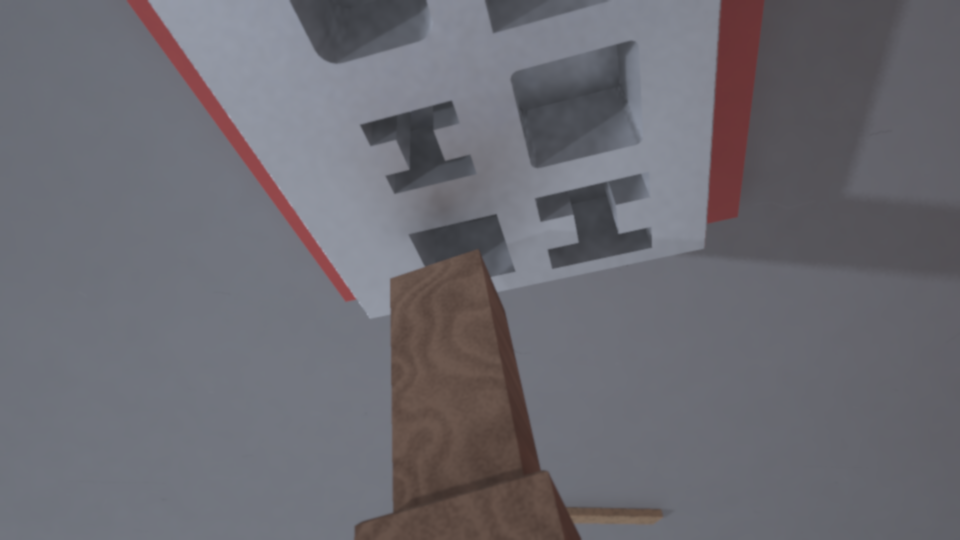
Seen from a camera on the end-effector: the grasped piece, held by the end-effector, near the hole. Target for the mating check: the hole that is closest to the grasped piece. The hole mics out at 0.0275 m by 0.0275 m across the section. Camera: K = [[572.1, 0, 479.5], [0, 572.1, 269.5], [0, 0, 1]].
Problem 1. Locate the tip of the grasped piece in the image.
(449, 295)
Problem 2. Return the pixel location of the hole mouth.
(464, 253)
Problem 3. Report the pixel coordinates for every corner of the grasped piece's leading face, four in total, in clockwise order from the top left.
(389, 278), (478, 248), (505, 310), (424, 336)
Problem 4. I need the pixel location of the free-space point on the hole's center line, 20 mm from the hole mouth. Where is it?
(467, 303)
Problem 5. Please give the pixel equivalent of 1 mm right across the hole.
3.2
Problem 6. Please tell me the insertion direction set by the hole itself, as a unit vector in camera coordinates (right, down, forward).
[-0.06, -0.75, 0.65]
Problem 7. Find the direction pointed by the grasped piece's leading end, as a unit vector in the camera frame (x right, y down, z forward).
[-0.13, -0.65, 0.75]
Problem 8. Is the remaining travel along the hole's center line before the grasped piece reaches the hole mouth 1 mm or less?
No
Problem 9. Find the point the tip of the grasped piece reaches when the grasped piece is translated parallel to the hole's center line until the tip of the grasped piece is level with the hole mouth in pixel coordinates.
(448, 259)
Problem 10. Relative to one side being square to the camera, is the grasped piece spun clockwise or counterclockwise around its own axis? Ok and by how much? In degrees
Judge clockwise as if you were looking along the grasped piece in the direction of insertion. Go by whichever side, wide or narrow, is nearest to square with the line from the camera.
Counterclockwise, 15°
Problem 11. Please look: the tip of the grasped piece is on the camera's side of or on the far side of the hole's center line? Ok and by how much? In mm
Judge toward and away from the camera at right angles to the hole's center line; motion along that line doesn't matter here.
Far side, 2 mm
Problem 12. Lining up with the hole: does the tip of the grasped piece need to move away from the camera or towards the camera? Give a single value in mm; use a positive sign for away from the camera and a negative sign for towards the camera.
-2
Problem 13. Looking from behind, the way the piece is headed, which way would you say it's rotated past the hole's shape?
Counterclockwise.
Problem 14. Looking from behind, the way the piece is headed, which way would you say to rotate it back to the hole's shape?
Clockwise.
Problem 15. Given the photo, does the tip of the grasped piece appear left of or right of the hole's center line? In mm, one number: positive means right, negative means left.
-5
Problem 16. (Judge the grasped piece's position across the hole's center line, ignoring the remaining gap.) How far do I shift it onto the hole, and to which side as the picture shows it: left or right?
5 mm to the right
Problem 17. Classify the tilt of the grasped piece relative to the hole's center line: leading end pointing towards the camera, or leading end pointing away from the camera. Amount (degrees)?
Away, 8°
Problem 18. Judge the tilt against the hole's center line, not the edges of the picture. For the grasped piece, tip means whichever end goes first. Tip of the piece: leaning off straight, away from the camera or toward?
Away
